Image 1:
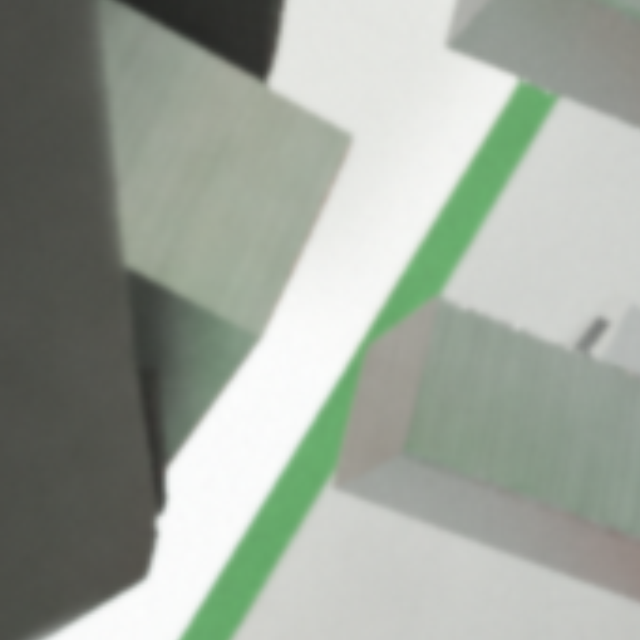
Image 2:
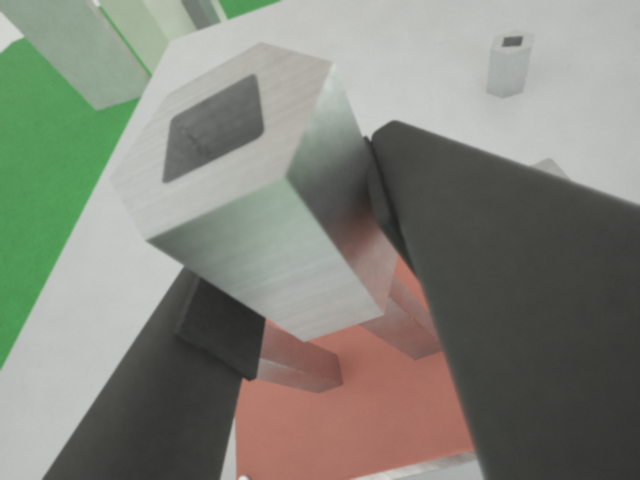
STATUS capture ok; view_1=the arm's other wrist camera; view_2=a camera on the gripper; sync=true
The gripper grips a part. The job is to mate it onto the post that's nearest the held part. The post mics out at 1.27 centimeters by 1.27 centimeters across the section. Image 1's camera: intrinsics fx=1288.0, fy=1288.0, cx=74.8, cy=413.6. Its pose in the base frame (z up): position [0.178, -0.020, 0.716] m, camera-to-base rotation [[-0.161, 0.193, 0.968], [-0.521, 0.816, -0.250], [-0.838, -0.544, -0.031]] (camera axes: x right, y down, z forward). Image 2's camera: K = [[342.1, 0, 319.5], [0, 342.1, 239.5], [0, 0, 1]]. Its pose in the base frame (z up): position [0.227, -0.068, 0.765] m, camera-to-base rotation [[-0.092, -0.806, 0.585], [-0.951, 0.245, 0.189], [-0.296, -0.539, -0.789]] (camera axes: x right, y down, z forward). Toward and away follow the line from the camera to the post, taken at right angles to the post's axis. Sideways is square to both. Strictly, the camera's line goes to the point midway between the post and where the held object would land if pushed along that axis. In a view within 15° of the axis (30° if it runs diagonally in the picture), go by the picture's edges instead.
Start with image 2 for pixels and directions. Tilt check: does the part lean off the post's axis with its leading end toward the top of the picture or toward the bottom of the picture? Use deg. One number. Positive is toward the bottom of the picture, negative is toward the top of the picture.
6

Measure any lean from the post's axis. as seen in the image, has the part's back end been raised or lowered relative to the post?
it's been raised.

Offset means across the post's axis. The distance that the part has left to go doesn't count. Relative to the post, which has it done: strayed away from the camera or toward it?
toward

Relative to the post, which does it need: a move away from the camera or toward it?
away

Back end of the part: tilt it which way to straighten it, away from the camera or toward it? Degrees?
Away from the camera, 5°

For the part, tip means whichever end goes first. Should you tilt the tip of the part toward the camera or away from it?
toward
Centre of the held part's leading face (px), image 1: (239, 309)
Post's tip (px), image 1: (383, 395)
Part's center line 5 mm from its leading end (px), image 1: (177, 275)
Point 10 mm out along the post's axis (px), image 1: (260, 348)
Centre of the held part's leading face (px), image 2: (328, 266)
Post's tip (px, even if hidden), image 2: (350, 276)
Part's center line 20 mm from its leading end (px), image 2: (282, 210)
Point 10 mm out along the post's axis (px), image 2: (330, 259)
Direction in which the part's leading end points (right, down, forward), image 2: [0.38, 0.50, 0.78]
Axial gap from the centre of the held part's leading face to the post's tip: 13.1 mm
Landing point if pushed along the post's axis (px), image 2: (356, 289)
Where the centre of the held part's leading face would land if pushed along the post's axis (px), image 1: (407, 374)

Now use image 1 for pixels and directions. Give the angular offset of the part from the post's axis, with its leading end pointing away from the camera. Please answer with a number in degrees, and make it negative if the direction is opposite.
-3

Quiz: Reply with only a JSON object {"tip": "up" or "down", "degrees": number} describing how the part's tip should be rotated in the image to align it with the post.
{"tip": "up", "degrees": 7}

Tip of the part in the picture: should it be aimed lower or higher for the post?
higher
